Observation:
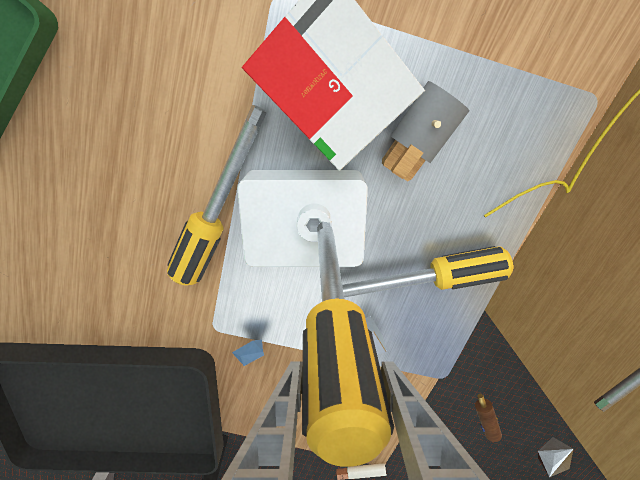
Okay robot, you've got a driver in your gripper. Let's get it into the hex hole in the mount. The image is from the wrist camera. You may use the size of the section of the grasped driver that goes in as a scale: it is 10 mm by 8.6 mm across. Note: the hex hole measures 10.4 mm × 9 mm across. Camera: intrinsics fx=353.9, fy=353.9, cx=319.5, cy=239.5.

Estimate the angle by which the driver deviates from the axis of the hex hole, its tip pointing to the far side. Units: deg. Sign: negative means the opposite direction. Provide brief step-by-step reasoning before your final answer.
Tip at [324, 227]
50 mm back along its center line: [329, 272]
If it were straight, that would be at [326, 266]
The difference has a component of 6.2 px to the far side
At about 1.78 px/mm, that's 6.2 / 1.78 = 3.5 mm
Its tail end leans asin(3.5 / 50) = 4° that way, so its tip points to the near side
Final answer: -4

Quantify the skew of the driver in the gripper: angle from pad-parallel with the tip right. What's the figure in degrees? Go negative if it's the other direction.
-2

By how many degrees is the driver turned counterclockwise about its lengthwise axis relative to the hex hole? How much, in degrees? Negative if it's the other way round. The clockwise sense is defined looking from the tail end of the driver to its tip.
-11

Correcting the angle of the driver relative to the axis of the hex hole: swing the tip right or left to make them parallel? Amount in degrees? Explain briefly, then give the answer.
Tip at [324, 227]
50 mm back along its center line: [329, 272]
If it were straight, that would be at [326, 266]
The difference has a component of 4.0 px right
At about 2.02 px/mm, that's 4.0 / 2.02 = 2.0 mm
Its tail end leans asin(2.0 / 50) = 2° that way, so its tip points left
Final answer: Right, 2°
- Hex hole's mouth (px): [314, 226]
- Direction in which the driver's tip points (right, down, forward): [-0.04, -0.47, 0.88]
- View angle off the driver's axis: 26°
